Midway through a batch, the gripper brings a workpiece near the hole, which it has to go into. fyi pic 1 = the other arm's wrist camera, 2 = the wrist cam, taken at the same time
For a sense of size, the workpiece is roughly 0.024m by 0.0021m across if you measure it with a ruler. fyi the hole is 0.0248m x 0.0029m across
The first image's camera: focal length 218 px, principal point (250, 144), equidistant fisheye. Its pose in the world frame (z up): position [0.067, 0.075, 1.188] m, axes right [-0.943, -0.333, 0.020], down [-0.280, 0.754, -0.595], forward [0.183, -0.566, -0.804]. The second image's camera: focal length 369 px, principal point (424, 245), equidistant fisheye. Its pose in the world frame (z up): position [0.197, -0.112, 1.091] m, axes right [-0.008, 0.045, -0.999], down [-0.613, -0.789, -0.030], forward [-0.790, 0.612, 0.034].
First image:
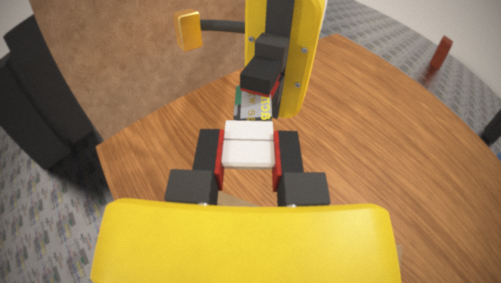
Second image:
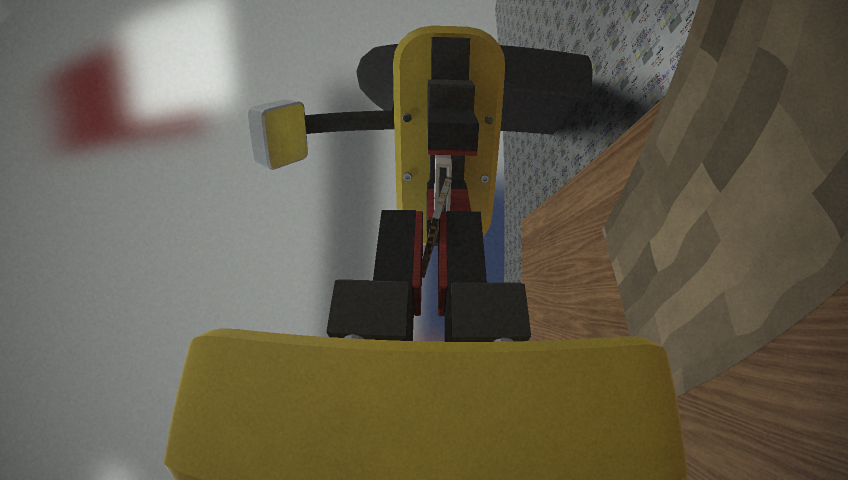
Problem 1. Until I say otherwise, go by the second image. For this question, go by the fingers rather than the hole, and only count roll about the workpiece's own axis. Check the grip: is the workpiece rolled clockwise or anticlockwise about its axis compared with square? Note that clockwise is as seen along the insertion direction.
Clockwise
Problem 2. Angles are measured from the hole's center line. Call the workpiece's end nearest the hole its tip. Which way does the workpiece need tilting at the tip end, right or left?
Left
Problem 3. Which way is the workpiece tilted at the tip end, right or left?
Right
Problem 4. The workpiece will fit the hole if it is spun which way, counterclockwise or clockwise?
counterclockwise
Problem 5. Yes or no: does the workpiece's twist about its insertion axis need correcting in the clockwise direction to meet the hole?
No
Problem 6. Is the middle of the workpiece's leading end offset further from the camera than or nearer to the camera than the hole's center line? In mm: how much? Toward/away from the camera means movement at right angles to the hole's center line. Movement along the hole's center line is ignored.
Further, 2.0 mm
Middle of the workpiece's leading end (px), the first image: (252, 121)
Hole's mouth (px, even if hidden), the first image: (249, 124)
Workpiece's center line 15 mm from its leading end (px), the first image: (252, 103)
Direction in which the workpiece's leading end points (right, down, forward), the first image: [-0.02, 0.88, -0.48]
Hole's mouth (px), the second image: (442, 197)
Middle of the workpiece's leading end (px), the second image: (442, 204)
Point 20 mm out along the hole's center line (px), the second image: (444, 222)
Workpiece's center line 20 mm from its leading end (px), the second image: (434, 230)
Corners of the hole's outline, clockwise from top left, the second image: (440, 167), (447, 167), (445, 224), (438, 224)
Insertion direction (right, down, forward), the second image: [0.02, -0.55, 0.83]
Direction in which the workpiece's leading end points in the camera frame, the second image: [0.18, -0.55, 0.82]
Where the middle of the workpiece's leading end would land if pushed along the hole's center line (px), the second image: (442, 201)
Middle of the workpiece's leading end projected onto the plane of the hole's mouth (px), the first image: (252, 124)
